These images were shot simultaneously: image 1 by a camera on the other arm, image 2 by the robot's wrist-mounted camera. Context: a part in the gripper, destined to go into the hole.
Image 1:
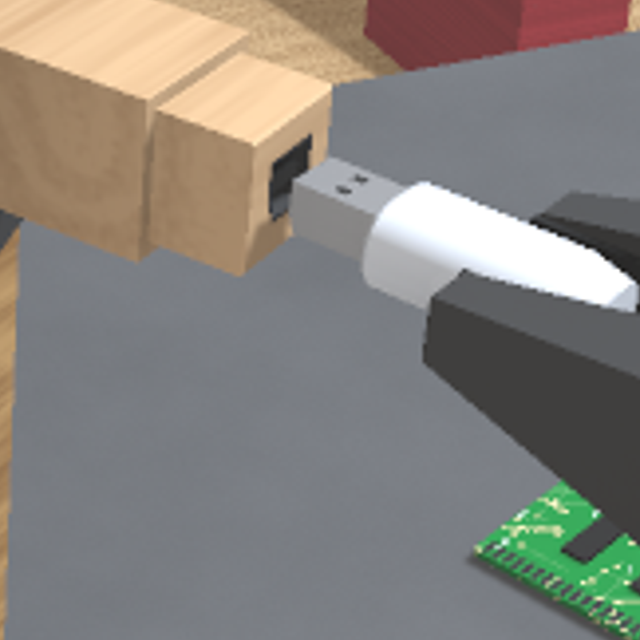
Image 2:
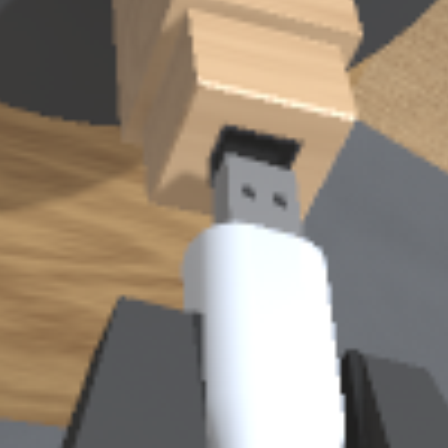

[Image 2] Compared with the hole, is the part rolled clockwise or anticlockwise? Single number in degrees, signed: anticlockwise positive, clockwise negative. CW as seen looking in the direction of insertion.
-1.4

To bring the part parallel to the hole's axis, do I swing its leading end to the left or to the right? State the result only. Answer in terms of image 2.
Left

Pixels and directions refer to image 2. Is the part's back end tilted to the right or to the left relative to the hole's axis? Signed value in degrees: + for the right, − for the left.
-3.3
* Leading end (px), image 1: (307, 195)
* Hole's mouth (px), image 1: (289, 180)
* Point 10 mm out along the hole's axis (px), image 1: (364, 207)
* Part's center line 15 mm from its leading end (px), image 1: (417, 241)
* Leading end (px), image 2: (248, 185)
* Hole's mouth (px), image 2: (250, 163)
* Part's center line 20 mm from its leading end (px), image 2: (257, 319)
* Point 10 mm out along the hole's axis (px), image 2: (260, 225)
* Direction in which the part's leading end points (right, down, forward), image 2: [-0.02, -0.77, 0.64]
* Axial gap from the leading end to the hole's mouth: 2.6 mm
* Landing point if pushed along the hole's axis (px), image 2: (246, 170)
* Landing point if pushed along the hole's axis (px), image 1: (288, 188)

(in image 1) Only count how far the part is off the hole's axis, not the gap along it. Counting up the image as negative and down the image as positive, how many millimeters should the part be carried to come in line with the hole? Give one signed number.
-0.9 mm

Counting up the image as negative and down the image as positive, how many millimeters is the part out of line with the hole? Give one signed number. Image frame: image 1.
+0.9 mm
